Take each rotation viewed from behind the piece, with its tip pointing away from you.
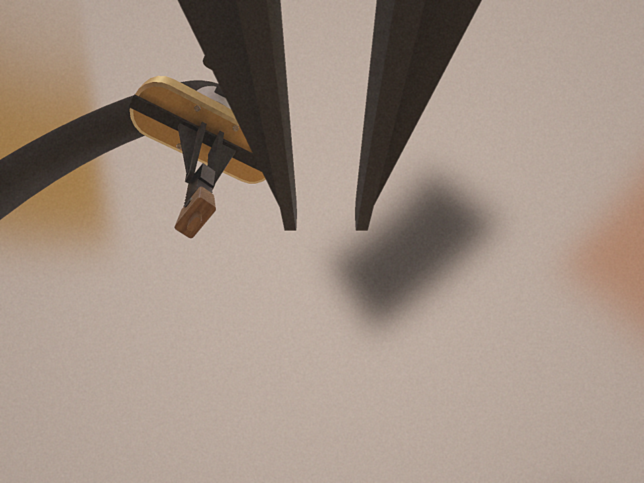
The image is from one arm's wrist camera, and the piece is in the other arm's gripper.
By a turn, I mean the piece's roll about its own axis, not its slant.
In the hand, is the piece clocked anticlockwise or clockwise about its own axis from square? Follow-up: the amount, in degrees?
Anticlockwise, 11°
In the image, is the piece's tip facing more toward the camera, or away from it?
Toward
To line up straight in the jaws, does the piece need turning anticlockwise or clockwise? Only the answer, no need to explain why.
Clockwise
